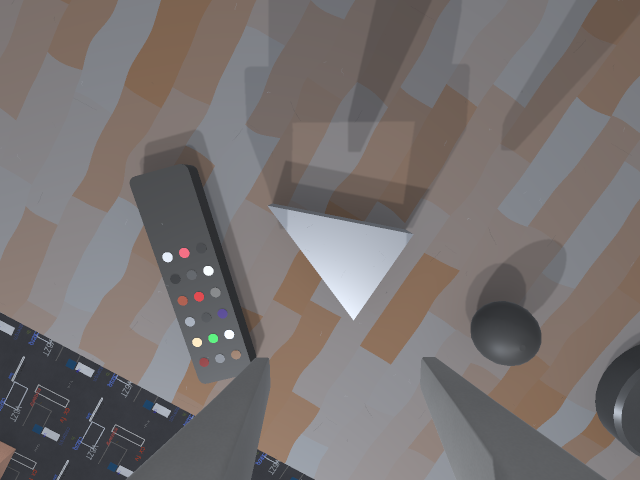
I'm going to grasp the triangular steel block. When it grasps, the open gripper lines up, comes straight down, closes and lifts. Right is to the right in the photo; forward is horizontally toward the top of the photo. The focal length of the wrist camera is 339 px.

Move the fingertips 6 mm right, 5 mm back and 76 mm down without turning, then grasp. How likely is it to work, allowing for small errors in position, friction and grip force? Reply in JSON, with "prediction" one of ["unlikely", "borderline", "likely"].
{"prediction": "unlikely"}

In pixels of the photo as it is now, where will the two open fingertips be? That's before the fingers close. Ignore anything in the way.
[295, 319] and [398, 319]

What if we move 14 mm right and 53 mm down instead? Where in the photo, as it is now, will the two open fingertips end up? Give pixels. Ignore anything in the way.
[304, 326] and [419, 326]

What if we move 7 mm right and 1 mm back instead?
[283, 374] and [434, 374]

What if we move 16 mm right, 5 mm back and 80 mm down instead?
[309, 318] and [411, 317]

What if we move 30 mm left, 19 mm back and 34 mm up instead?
[186, 459] and [368, 459]
